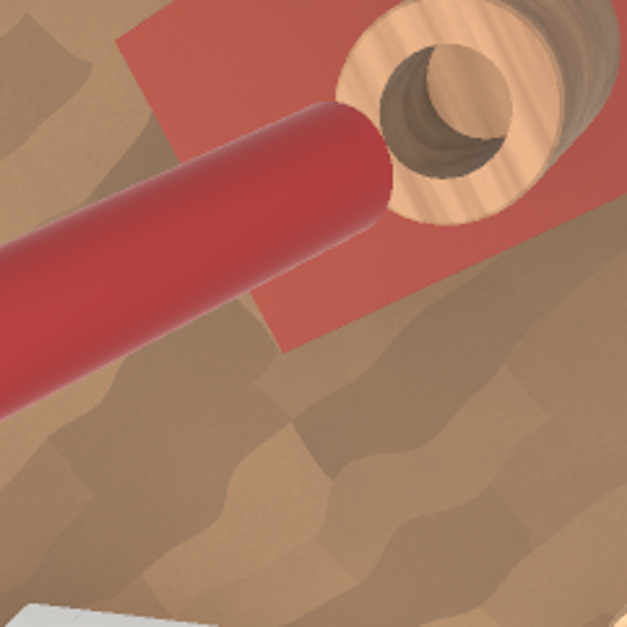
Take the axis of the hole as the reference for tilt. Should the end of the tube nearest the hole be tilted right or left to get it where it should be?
left
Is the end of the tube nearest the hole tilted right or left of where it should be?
right
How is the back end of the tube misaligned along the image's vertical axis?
Tilted down
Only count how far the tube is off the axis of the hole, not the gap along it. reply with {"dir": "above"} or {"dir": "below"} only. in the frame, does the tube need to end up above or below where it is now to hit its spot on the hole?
{"dir": "above"}
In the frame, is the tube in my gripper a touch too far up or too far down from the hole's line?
down
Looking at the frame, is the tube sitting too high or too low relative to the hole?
Too low
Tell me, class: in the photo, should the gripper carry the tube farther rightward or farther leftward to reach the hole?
It should carry it farther rightward.
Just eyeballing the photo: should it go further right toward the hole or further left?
It should go further right.
